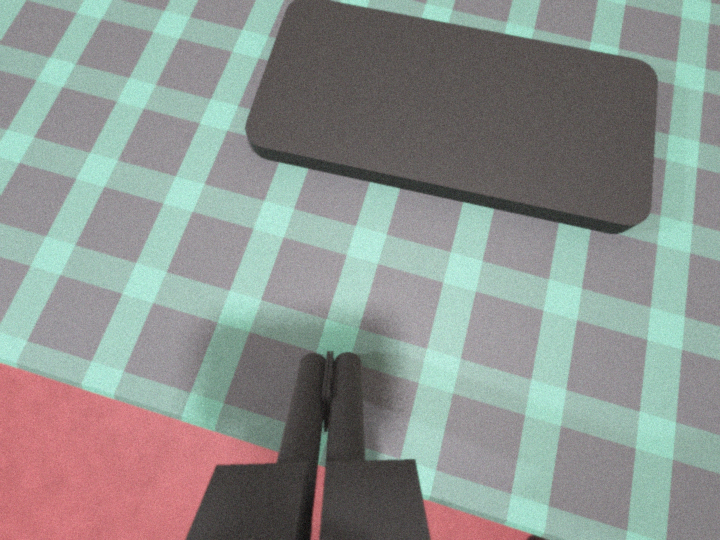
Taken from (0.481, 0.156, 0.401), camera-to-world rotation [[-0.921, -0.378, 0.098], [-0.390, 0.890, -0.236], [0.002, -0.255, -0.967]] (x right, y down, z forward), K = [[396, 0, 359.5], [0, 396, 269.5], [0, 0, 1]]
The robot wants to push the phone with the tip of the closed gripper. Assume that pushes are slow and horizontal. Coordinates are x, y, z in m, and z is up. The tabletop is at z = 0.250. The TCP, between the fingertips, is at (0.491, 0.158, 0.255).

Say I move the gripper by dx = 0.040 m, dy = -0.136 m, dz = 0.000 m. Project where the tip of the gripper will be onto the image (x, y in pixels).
(374, 43)

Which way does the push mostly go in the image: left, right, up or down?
up

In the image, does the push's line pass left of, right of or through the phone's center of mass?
Left of it

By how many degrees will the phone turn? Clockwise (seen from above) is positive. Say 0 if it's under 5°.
39
